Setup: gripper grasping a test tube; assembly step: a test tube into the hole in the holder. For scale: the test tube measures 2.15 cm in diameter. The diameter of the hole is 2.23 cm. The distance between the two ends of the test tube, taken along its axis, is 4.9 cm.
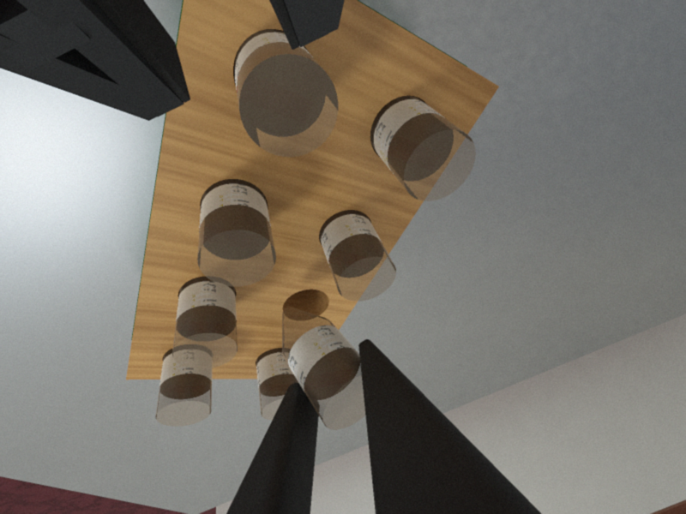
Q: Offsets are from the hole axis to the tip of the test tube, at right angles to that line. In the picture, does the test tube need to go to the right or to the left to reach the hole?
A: It needs to go to the right.
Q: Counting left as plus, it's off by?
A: 8 mm
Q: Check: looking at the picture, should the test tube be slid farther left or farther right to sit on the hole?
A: Farther right
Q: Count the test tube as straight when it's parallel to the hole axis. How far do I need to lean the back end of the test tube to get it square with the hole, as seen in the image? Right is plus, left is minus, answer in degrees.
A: -17°
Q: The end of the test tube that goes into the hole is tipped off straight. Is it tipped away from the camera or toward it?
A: away
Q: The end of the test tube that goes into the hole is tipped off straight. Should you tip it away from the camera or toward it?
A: toward
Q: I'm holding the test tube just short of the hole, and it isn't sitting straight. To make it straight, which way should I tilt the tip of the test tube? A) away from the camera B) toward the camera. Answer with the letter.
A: B
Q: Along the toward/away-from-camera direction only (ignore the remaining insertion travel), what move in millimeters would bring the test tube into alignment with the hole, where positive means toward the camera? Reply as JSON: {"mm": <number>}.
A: {"mm": -14}
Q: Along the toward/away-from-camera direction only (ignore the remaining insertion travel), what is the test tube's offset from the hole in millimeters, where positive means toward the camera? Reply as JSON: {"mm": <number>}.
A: {"mm": 14}
